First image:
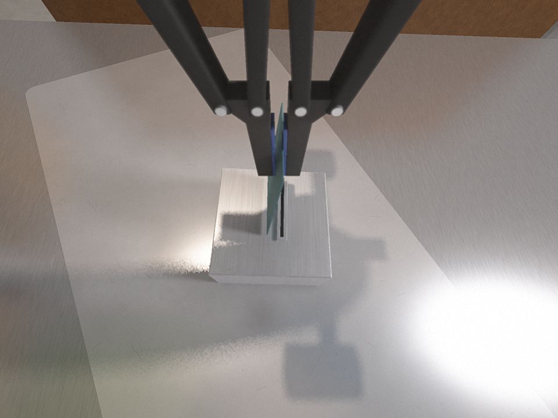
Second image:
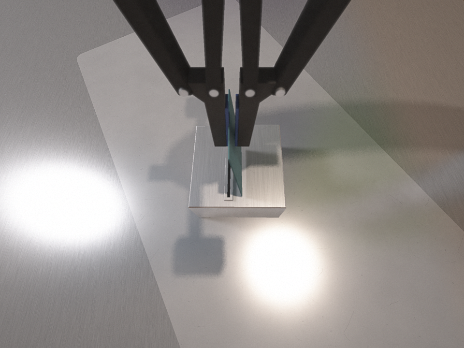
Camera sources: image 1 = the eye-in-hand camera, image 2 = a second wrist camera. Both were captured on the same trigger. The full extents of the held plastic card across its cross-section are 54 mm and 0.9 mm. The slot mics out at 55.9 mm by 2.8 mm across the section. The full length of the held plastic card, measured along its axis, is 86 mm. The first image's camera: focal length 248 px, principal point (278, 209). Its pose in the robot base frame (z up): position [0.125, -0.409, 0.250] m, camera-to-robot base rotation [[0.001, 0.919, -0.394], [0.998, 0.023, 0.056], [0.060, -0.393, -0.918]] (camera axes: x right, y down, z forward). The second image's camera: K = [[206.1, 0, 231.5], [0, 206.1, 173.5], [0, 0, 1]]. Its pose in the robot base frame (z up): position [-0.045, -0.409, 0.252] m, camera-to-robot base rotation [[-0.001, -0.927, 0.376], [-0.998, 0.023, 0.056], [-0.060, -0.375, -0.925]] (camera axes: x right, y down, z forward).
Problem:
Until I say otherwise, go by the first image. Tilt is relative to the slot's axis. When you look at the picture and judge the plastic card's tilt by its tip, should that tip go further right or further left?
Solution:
The tip should go further right.
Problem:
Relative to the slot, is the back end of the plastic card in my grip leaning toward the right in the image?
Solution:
Yes
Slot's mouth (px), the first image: (282, 205)
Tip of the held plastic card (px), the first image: (267, 204)
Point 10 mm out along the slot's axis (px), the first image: (283, 200)
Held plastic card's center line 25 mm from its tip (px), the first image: (270, 191)
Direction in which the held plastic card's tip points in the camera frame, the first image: [-0.14, 0.40, 0.91]
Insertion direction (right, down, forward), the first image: [-0.06, 0.39, 0.92]
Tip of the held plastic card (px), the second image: (241, 171)
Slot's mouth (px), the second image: (229, 171)
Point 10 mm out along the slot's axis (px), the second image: (228, 167)
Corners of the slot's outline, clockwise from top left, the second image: (228, 147), (231, 147), (229, 197), (227, 197)
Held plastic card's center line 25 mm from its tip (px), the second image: (238, 160)
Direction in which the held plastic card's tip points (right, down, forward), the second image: [0.14, 0.36, 0.92]
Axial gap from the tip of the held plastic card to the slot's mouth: 0.5 mm
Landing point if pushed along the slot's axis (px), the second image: (241, 171)
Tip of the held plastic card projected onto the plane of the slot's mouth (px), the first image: (267, 205)
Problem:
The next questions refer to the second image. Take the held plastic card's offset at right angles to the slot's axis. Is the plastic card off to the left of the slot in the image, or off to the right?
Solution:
It's off to the right.
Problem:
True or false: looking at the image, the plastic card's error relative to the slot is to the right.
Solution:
True
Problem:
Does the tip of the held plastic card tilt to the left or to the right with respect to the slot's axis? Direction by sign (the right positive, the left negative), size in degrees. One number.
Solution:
4.5
